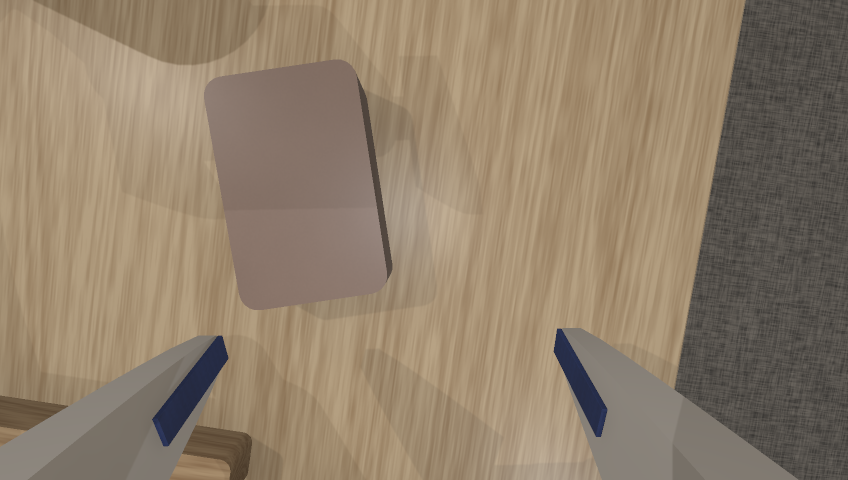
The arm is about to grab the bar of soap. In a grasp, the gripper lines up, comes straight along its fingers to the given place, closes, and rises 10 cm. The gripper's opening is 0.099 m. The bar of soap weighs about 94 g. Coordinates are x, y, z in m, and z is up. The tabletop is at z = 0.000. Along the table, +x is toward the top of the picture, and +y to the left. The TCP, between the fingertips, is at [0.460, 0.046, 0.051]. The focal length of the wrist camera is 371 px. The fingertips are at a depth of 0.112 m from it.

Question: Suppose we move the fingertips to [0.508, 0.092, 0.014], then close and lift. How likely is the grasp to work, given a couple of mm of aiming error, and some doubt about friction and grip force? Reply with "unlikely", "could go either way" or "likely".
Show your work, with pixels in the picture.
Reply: Open fingertips: [154, 194] and [406, 189]
Their height above the table: 0.014 m
Way in: clear.
The fingers overlap it by 0.013 m from their tips.
Width at the pads: 0.055 m
Once gripped, the pads press on it head-on.
Weight: about 94 g
Center of mass: [307, 189]
The pads can hold that.
Answer: likely

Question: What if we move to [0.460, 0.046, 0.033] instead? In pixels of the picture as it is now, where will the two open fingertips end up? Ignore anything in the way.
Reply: [253, 328] and [536, 322]

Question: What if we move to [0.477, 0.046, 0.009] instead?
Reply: [278, 269] and [519, 265]

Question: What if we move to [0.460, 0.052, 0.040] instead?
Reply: [227, 334] and [525, 328]
